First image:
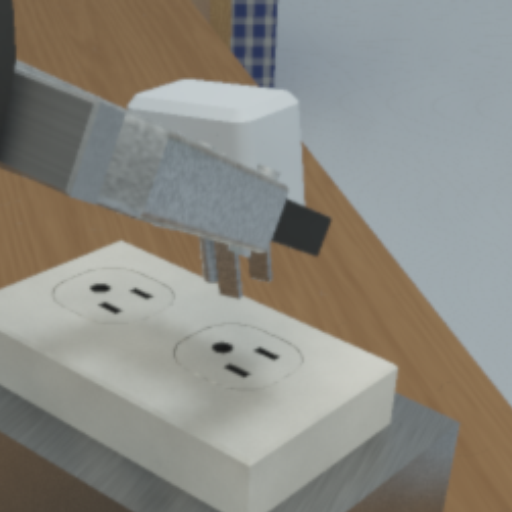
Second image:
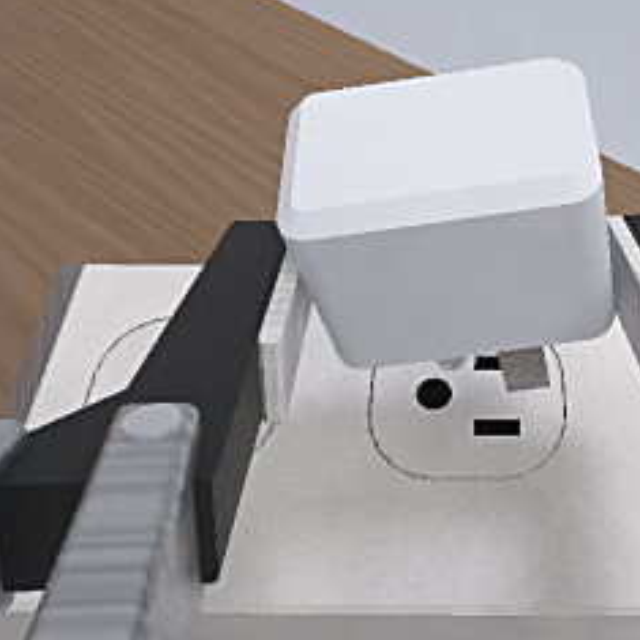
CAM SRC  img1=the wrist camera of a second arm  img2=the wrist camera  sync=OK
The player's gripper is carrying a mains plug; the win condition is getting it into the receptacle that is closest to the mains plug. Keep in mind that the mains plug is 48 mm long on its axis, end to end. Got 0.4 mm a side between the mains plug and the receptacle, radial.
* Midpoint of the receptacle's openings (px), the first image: (238, 355)
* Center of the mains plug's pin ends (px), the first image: (230, 284)
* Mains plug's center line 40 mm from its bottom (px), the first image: (215, 126)
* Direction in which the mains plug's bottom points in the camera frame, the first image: [0.04, 0.84, 0.55]
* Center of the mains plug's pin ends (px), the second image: (491, 353)
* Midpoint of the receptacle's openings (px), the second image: (467, 393)
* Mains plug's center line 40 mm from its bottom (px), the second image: (444, 175)
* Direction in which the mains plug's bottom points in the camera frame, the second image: [0.15, 0.70, 0.70]
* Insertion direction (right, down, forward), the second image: [0.00, 0.71, 0.70]
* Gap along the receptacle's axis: 26.6 mm
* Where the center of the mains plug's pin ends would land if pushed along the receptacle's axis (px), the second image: (490, 439)
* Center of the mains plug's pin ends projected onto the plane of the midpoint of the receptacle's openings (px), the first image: (228, 372)

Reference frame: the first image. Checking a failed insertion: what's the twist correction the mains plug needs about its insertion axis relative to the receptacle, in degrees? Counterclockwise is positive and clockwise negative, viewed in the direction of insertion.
-3°

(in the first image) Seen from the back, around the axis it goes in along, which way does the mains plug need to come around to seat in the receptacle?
Clockwise

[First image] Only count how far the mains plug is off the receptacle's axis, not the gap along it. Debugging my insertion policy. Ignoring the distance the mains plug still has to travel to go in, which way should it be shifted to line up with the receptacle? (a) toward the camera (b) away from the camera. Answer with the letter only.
b

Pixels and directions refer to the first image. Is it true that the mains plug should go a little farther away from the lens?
Yes

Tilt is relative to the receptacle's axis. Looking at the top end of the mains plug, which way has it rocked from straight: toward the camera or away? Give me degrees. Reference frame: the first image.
Away from the camera, 5°

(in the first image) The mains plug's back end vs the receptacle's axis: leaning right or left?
Left

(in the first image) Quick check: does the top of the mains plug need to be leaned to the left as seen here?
No.
